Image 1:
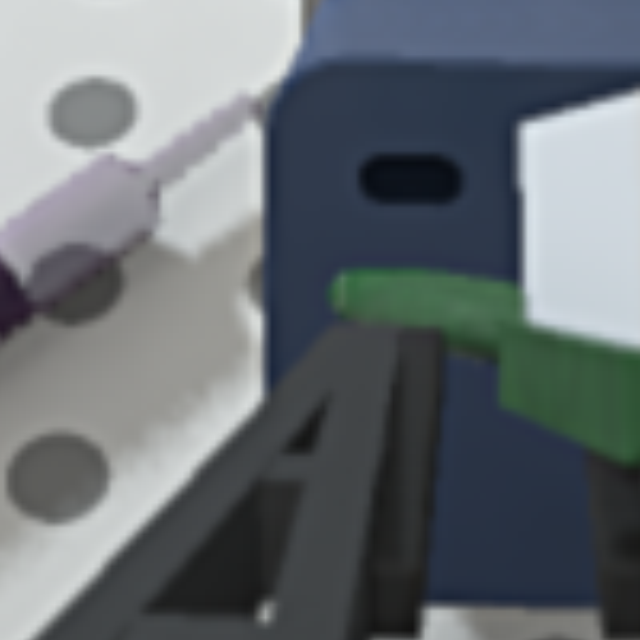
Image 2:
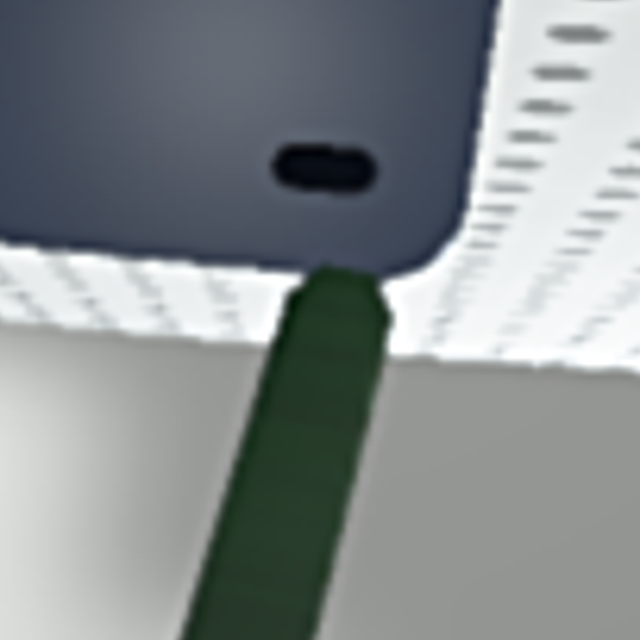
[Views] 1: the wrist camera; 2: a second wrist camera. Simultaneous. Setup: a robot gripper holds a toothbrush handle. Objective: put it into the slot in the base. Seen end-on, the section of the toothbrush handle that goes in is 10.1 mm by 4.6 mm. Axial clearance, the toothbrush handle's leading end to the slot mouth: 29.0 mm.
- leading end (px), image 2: [347, 279]
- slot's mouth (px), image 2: [324, 168]

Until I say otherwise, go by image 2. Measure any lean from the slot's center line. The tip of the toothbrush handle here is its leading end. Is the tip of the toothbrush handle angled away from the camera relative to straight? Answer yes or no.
no

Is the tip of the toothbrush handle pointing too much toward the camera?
Yes
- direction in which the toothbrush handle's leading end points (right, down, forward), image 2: [0.21, -0.57, 0.79]
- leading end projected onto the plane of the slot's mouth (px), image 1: [399, 200]
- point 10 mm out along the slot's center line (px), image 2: [326, 210]

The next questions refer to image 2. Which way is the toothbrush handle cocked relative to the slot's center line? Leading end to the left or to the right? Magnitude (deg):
right, 13°

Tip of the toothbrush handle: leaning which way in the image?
Right
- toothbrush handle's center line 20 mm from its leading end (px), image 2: [302, 444]
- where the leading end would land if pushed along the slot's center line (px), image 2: [339, 149]
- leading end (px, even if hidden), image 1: [381, 293]
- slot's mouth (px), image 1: [410, 179]
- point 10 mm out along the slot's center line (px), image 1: [405, 208]

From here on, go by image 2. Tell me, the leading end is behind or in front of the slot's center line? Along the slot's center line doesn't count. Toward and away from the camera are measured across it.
in front

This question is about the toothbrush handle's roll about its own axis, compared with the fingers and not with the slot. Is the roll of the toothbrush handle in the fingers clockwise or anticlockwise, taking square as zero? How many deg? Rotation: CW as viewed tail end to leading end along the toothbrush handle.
anticlockwise, 2°

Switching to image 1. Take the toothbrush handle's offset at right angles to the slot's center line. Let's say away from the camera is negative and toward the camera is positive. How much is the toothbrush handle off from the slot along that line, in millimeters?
-2.5 mm
